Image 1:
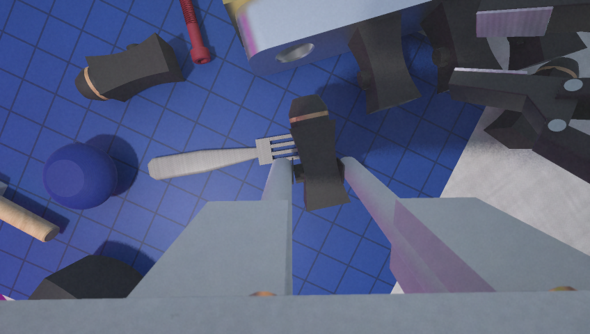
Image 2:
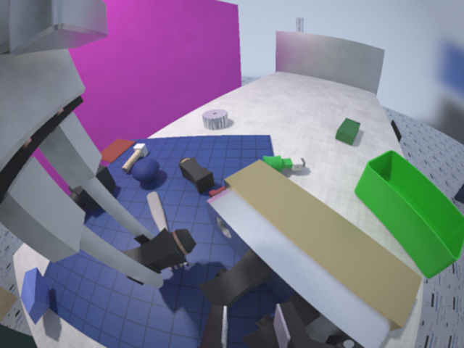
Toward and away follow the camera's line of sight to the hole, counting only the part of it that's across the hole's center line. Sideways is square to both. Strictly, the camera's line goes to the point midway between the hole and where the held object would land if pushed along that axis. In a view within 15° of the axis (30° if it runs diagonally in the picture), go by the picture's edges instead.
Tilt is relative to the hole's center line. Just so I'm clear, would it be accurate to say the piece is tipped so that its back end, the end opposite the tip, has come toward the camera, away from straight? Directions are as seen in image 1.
No
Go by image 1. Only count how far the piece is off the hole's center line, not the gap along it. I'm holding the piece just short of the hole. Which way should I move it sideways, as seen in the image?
Right.
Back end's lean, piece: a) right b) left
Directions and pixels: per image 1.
b
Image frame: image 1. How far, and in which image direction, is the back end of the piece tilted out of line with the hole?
4.8° to the left
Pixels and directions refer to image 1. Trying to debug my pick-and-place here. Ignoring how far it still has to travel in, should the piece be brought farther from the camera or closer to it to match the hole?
Farther
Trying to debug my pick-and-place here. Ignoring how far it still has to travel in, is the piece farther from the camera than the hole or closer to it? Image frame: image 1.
Closer
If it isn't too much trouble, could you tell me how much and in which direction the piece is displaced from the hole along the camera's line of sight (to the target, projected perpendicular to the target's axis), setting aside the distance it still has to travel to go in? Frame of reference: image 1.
10 mm toward the camera
